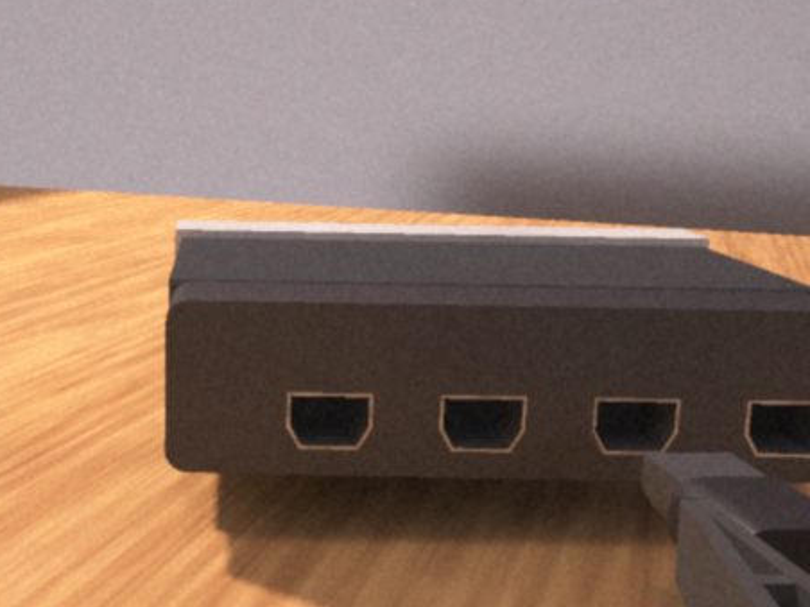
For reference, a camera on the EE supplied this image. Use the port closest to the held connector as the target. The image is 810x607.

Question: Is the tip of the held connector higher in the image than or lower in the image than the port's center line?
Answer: lower
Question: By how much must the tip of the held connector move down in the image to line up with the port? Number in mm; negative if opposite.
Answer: -2
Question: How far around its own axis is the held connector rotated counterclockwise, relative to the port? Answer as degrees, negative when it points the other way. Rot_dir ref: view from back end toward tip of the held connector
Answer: 1
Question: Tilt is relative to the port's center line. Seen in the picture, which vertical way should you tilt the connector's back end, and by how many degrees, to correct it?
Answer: Down, 2°
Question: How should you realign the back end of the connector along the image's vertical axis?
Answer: Tilt it down
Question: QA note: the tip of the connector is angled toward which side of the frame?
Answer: Left
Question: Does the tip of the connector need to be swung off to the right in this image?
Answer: Yes.
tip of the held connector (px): (684, 479)
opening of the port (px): (635, 426)
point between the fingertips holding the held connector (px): (771, 539)
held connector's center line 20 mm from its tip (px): (739, 521)
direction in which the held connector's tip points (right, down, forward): [-0.03, -0.15, 0.99]
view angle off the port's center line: 26 deg
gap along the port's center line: 24 mm
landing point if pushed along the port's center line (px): (634, 434)
